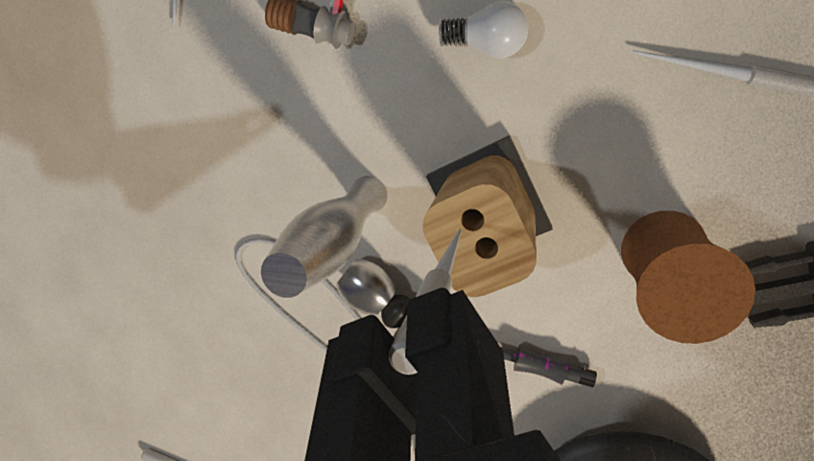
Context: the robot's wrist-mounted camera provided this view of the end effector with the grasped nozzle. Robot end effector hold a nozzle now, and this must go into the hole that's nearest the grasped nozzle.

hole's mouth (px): x=472, y=220
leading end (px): x=459, y=230
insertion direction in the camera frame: [0.20, -0.31, 0.93]
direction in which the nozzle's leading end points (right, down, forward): [0.21, -0.29, 0.93]
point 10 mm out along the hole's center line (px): x=470, y=228
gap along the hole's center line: 0.013 m
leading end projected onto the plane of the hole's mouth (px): x=463, y=219
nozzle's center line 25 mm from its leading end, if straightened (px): x=450, y=255
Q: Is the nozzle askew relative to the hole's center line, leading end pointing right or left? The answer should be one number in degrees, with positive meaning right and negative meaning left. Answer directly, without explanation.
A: 1
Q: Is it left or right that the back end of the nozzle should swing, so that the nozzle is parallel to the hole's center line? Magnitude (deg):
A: 1° right
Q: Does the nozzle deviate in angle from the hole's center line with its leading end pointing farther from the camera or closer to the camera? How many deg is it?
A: 1° farther
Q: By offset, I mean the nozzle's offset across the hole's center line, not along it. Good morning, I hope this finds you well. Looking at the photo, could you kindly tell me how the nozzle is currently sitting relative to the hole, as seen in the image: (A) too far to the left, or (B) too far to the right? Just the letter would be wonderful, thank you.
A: A
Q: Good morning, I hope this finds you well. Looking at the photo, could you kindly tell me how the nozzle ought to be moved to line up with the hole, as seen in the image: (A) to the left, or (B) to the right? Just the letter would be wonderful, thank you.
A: B
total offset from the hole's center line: 0.003 m
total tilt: 1°
